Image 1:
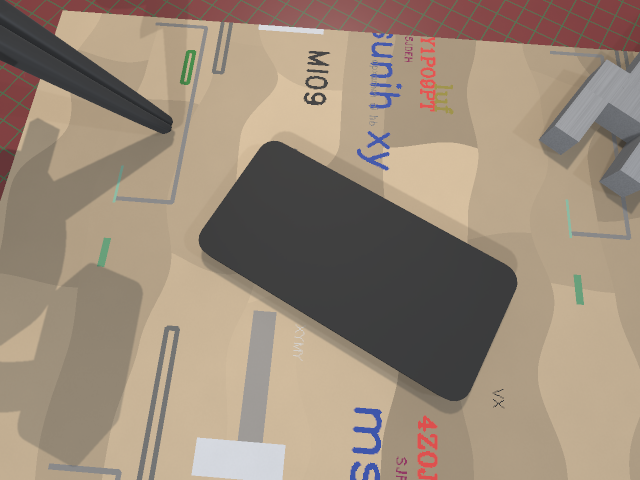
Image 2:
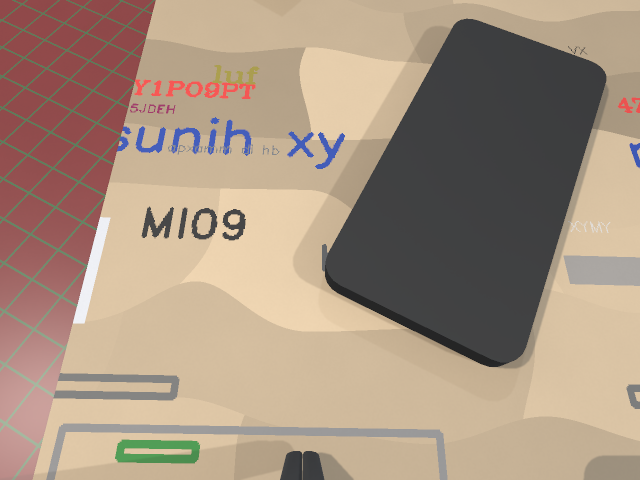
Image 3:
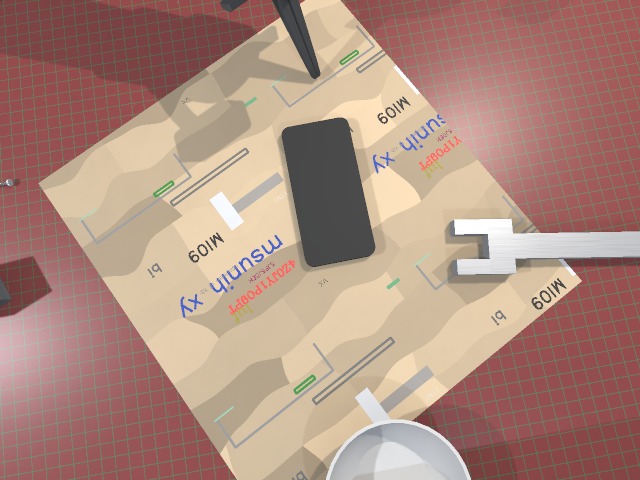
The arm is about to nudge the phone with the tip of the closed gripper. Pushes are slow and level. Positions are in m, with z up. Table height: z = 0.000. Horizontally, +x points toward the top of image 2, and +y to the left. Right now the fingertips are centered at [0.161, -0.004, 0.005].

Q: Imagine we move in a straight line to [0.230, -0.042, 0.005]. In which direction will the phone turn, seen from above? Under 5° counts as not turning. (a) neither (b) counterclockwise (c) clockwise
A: a

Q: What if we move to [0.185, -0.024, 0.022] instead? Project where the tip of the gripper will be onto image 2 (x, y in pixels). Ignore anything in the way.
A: [374, 365]

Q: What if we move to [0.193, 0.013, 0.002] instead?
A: [254, 352]

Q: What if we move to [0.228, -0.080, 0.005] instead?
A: [511, 255]
